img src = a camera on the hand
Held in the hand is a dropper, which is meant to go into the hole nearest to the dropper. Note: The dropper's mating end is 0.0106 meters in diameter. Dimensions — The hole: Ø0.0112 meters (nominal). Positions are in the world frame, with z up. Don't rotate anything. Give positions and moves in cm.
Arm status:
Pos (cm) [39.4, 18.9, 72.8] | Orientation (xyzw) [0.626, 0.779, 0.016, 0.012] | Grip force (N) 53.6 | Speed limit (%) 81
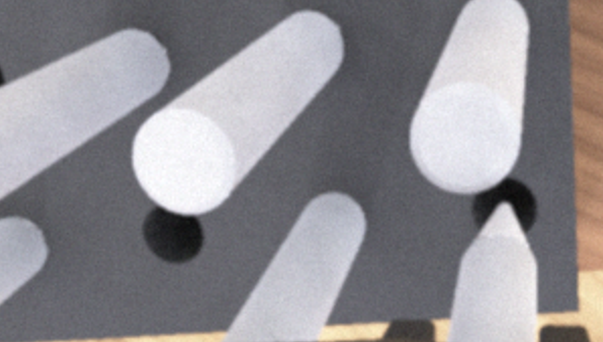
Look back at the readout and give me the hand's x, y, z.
[39.4, 18.9, 72.8]
